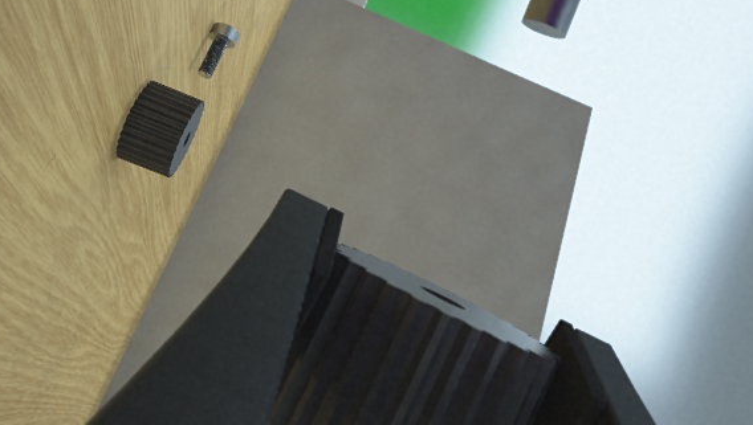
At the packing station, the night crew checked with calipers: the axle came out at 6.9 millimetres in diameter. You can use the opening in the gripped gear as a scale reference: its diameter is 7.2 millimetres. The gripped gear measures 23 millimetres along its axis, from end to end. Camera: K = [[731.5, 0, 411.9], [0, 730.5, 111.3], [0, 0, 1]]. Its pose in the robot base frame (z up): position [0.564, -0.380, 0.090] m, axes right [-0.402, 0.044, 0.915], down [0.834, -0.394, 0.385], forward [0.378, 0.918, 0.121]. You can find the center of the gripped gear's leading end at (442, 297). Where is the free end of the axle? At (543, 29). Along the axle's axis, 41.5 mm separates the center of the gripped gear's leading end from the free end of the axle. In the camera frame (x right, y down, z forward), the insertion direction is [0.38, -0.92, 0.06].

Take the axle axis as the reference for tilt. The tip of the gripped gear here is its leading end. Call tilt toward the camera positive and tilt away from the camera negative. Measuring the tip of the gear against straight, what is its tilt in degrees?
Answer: -4°
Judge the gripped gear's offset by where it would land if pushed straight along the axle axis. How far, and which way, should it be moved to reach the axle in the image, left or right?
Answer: 1.0 mm left
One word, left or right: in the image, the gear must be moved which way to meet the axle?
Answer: left
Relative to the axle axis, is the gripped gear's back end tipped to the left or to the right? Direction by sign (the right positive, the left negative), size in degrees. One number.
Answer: -3
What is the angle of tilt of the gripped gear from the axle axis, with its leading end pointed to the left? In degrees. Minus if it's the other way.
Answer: -3
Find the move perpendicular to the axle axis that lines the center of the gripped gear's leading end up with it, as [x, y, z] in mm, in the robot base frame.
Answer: [0.4, 0.7, -0.8]
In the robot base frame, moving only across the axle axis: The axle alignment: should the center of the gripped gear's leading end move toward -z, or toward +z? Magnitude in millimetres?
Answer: -z, 0.8 mm
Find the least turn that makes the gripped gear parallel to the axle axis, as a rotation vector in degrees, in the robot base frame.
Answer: [-2, -4, 3]
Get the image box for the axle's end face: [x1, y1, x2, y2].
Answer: [521, 19, 565, 38]
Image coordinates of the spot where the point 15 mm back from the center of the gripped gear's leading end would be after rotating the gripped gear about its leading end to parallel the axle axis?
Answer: (402, 397)
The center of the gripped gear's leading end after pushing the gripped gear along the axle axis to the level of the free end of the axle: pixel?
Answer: (550, 30)
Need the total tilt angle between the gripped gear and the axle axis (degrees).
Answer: 5°
